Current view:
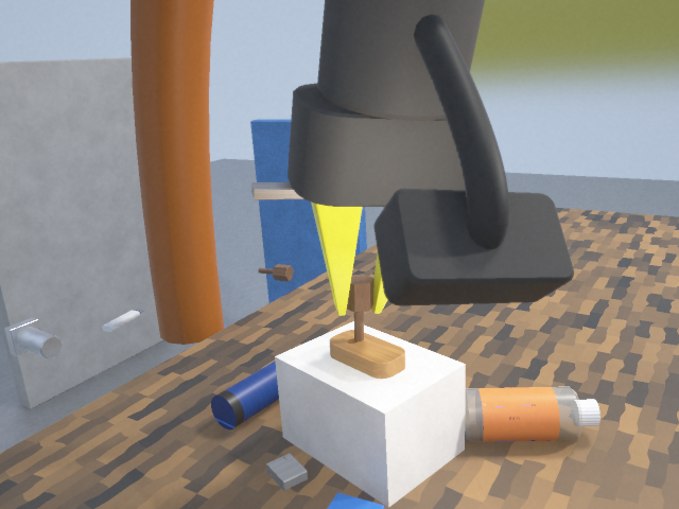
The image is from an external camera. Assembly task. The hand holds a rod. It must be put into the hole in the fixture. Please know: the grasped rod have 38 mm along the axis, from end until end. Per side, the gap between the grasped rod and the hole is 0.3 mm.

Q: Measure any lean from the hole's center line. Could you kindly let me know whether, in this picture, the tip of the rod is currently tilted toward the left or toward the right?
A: The tip is tilted toward the left.
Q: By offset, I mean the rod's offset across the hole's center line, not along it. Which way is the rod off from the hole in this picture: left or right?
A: right
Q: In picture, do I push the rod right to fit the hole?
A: No
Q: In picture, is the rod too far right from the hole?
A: Yes
